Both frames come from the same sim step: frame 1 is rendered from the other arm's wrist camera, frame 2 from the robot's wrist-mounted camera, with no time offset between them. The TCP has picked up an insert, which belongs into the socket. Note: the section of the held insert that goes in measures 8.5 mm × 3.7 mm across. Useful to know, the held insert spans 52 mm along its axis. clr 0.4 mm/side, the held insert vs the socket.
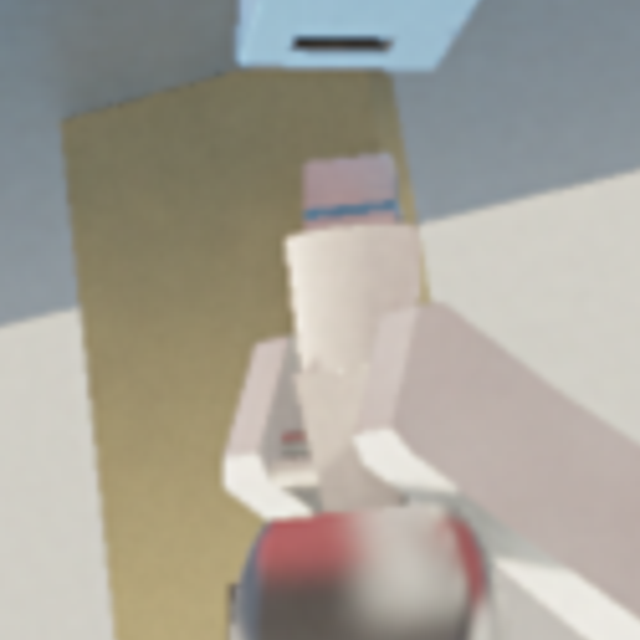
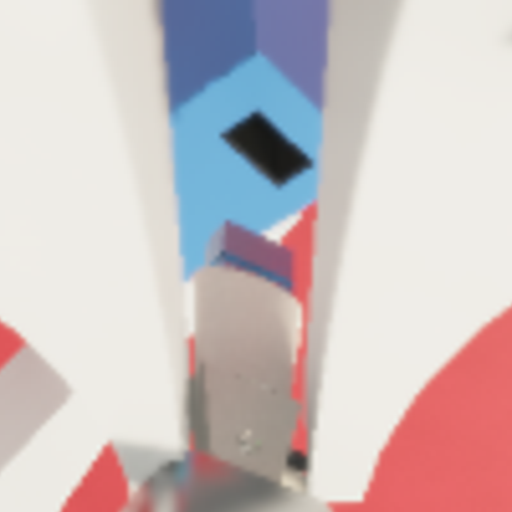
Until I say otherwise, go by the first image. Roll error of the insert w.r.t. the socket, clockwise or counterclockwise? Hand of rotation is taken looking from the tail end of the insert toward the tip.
counterclockwise

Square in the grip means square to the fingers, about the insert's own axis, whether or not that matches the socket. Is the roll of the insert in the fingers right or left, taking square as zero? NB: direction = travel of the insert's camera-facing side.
right

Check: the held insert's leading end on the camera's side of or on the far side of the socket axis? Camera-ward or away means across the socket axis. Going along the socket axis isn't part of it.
camera's side

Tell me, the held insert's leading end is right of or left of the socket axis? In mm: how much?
right, 0.6 mm

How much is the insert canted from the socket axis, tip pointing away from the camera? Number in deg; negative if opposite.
6

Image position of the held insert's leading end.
[351, 164]

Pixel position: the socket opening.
[342, 44]

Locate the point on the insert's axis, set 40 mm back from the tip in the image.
[369, 614]

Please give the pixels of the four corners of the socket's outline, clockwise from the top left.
[298, 36], [391, 39], [384, 53], [293, 50]

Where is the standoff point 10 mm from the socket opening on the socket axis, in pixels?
[344, 142]

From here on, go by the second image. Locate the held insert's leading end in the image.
[251, 244]

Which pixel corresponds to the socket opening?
[267, 149]

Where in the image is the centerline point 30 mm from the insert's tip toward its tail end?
[238, 478]

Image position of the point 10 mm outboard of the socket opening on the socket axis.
[272, 212]

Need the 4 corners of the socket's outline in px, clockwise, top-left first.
[224, 135], [256, 113], [310, 163], [278, 184]

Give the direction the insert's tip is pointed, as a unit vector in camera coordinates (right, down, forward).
[0.05, -0.78, 0.63]

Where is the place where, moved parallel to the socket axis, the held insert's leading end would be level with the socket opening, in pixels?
[245, 162]

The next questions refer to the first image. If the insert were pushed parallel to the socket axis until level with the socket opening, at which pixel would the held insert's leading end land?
[348, 35]

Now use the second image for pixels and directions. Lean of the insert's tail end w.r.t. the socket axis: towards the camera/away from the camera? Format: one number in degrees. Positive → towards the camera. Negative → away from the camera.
-3
